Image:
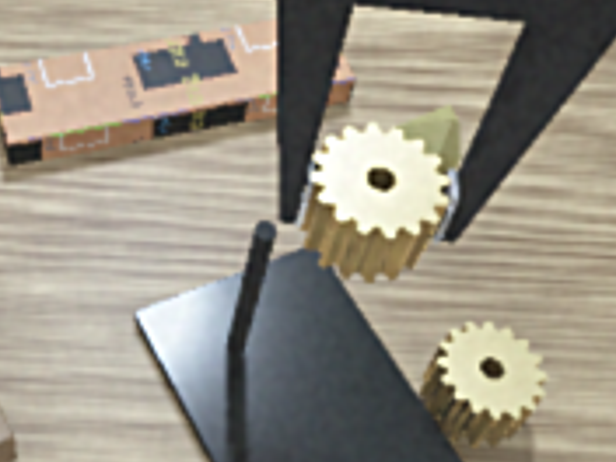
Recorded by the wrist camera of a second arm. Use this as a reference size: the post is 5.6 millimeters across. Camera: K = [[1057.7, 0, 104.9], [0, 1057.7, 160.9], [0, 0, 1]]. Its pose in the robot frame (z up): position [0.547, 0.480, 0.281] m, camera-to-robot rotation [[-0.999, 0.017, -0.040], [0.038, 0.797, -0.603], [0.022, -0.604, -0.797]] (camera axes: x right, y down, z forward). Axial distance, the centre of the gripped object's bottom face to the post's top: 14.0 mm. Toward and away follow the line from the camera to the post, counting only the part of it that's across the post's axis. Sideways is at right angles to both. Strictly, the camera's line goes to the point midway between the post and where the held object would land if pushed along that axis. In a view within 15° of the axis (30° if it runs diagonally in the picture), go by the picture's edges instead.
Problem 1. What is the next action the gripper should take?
Shift the gripped object 20.9 mm to the left and 1.0 mm further from the camera. Then guide it straight on.
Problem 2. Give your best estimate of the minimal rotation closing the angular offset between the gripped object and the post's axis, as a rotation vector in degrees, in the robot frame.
[1, 0, 0]
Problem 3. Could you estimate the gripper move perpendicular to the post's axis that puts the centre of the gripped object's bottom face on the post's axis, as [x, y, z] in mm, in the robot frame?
[18.8, -9.1, 0.0]
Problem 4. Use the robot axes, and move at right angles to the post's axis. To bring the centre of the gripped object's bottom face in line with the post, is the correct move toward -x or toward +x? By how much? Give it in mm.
+x, 18.8 mm
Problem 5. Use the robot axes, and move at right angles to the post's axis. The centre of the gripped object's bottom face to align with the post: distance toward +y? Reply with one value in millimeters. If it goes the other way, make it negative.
-9.1
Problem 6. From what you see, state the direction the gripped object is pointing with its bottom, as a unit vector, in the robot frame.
[-0.01, -0.03, -1.00]
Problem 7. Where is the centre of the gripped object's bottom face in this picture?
(361, 227)
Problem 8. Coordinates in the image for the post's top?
(265, 229)
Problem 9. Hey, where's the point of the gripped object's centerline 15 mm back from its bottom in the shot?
(376, 191)
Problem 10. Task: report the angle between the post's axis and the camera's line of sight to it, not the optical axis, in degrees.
35°
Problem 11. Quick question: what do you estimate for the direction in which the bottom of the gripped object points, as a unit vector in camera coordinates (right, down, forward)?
[-0.02, 0.58, 0.81]
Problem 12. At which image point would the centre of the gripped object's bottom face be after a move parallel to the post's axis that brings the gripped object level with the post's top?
(348, 260)
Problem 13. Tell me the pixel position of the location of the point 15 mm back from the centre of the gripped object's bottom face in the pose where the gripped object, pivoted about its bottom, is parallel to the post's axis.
(376, 189)
